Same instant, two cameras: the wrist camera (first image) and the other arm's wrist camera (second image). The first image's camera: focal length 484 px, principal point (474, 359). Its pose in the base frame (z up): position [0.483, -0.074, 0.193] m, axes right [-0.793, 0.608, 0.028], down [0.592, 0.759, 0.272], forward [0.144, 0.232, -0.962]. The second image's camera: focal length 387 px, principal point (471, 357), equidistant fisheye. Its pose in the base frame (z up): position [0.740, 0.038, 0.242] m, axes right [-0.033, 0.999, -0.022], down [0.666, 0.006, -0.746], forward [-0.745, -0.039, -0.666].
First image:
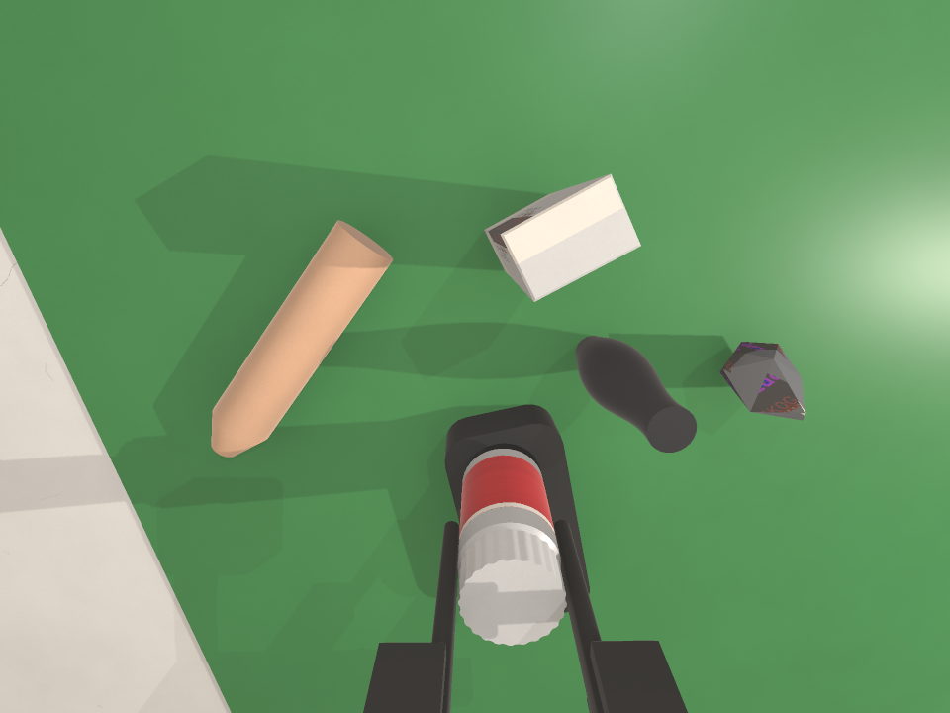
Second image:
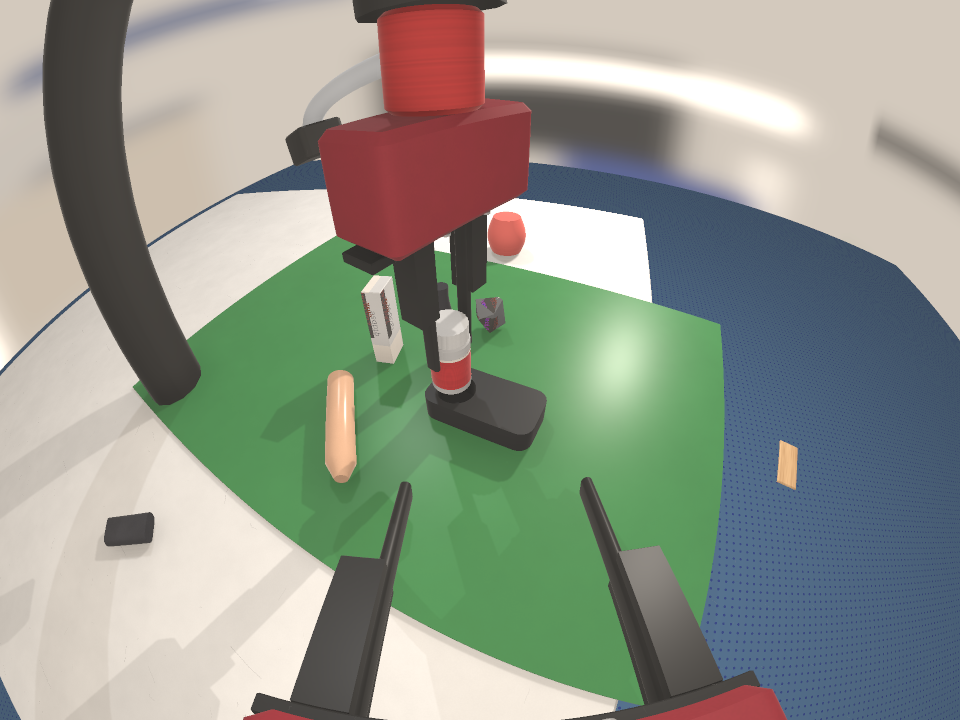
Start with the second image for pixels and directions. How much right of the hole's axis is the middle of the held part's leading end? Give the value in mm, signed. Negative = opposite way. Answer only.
-2.9

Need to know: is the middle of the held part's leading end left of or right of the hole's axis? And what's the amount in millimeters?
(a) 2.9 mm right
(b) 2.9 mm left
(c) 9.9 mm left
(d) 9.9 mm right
b

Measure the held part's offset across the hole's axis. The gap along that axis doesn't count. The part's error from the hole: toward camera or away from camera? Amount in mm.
Away from camera, 1.7 mm.

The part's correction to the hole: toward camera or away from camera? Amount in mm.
Toward camera, 1.7 mm.

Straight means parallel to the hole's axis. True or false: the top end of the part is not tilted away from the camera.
True
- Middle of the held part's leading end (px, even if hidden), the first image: (502, 481)
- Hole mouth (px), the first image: (502, 479)
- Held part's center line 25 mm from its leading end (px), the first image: (505, 522)
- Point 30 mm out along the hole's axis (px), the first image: (510, 524)
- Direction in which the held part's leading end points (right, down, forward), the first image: [0.01, -0.31, 0.95]
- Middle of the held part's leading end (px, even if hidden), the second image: (451, 381)
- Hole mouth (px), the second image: (456, 388)
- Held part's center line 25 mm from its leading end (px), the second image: (450, 358)
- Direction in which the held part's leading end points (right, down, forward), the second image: [0.01, 0.71, 0.71]
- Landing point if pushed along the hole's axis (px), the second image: (452, 387)
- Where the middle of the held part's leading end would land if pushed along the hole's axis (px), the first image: (500, 472)

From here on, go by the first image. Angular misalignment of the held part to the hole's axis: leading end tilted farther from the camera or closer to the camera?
Closer

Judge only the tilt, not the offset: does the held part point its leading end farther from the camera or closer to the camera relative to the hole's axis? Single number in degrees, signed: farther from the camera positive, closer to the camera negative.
-2
